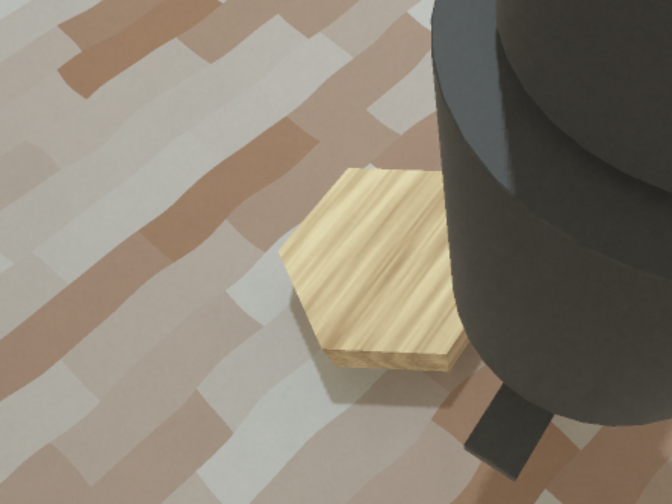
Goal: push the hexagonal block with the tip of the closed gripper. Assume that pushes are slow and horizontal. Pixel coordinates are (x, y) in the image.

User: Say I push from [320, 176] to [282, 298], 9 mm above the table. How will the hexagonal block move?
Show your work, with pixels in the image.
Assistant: In the image, it goes mostly down.
The center of mass is at [397, 267].
The push's line passes left of the center of mass.
Pushing down, left of the center of mass, turns it counterclockwise.
Answer: It slides, and turns counterclockwise by about 15° (seen from above).
